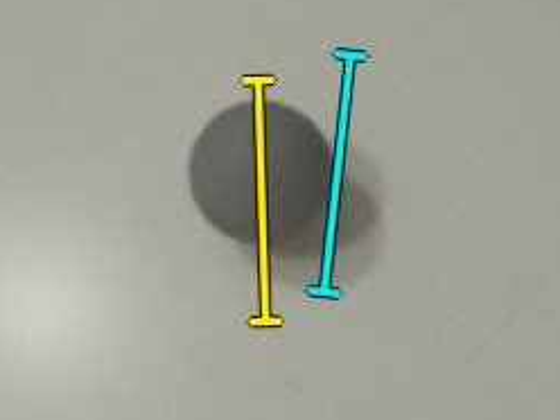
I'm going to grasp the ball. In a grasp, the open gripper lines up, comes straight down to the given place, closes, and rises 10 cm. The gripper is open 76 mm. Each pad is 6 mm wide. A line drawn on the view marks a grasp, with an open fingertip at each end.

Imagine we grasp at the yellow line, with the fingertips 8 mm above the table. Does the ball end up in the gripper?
Yes.
